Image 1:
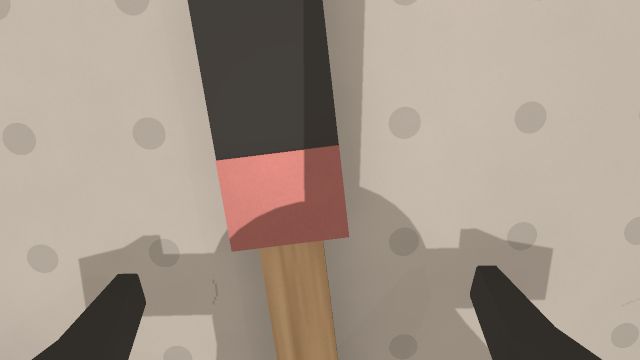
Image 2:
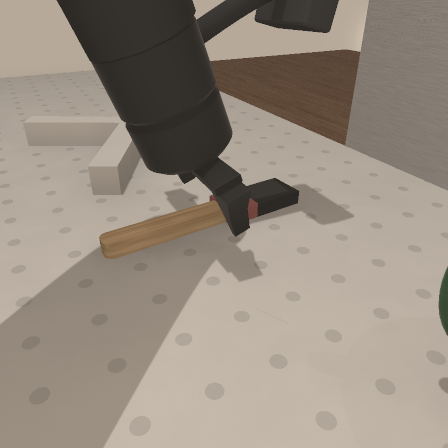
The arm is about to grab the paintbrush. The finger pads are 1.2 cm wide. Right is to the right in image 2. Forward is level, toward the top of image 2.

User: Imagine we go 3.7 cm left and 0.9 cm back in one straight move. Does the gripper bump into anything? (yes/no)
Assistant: no
